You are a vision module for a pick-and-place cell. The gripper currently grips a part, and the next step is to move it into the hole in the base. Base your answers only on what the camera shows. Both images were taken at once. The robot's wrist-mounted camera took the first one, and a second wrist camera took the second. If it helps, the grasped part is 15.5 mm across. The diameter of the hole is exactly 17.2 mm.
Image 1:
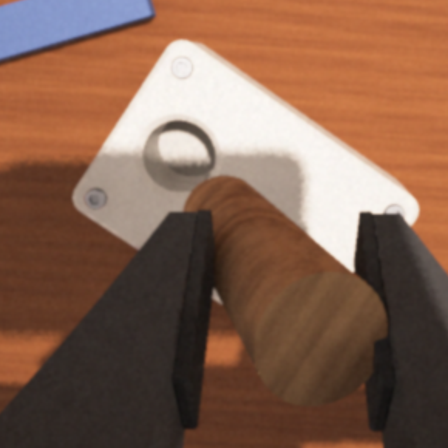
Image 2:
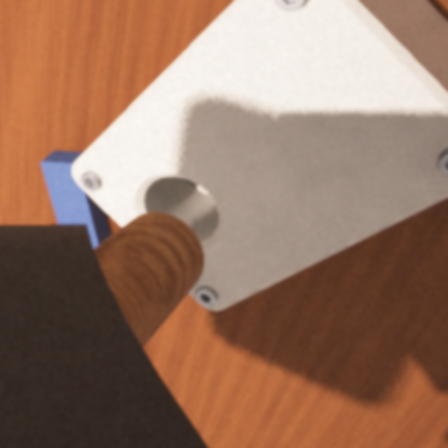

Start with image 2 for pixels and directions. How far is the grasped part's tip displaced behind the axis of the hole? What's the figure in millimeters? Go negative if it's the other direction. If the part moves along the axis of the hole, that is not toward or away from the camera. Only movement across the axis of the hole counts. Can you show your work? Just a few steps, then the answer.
Image 2: leading end at (160, 254), hole at (177, 214)
Image 1: leading end at (223, 215), hole at (178, 157)
Let g be the gap along the axis, d the offset away from image 2's camera, and s the offset to the right in image 2
s ≈ 1.8 mm
In image 2 it looks 7.3 mm out along the axis: 0.68 g + 0.74 d - 0.01 s = 7.3
In image 1 it looks 13.8 mm across the axis (down is positive): -0.89 d + 0.45 s = 13.8
Solving: g = 26.6 mm, d = -14.6 mm
Answer: -14.6
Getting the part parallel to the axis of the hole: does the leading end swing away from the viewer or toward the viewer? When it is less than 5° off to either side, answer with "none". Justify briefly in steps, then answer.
If it were straight, the part would be seen about 46° from end-on
It's seen about 30° from end-on
Its tail end leans 46 - 30 = 16° toward the viewer, so its leading end points away from the viewer
Answer: Toward
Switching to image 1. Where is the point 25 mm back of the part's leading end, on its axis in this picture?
(255, 255)
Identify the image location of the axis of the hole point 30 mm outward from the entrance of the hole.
(150, 183)
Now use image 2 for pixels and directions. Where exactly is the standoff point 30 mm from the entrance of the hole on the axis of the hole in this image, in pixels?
(112, 303)
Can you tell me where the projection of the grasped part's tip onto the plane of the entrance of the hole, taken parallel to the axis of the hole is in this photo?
(216, 174)
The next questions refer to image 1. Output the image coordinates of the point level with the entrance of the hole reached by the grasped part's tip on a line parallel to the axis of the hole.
(234, 186)
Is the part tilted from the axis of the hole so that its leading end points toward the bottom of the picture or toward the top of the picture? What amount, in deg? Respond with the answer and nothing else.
0°
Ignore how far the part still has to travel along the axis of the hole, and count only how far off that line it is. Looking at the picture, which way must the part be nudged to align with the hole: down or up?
Up
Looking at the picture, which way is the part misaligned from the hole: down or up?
Down
